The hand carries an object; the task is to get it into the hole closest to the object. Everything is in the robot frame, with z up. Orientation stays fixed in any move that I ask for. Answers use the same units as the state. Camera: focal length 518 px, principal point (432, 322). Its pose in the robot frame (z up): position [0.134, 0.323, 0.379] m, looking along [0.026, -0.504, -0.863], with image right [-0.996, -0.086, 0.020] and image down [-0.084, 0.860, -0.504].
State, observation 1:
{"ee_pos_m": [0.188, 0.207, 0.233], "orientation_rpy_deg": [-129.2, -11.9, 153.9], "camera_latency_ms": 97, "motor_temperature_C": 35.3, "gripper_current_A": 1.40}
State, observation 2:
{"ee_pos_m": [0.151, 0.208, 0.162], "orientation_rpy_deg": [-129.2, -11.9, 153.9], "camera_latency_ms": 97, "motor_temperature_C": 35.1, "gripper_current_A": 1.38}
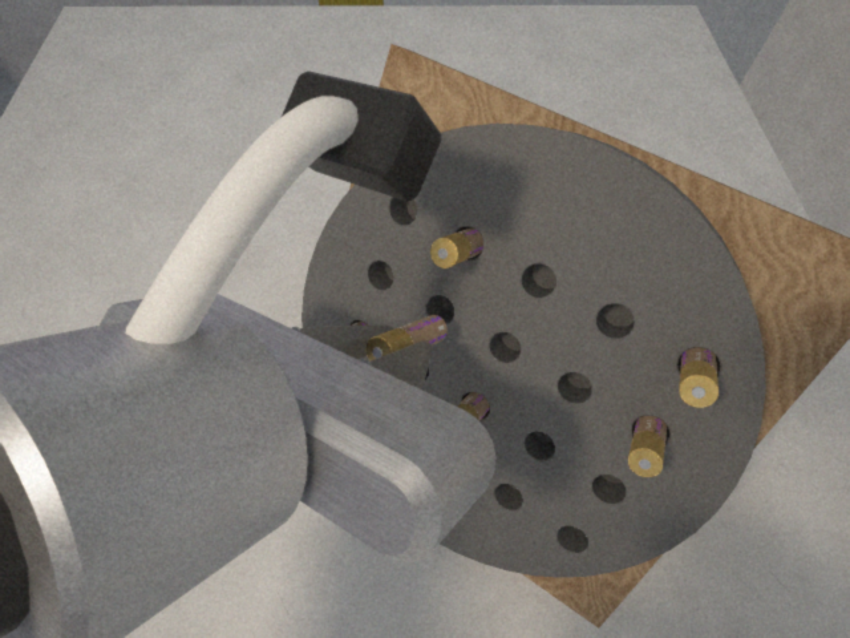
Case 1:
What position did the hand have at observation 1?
[0.188, 0.207, 0.233]
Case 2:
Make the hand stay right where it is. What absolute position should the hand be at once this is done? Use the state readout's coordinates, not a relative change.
[0.151, 0.208, 0.162]
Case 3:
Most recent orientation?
[-129.2, -11.9, 153.9]
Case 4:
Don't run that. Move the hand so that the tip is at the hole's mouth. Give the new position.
[0.150, 0.190, 0.151]
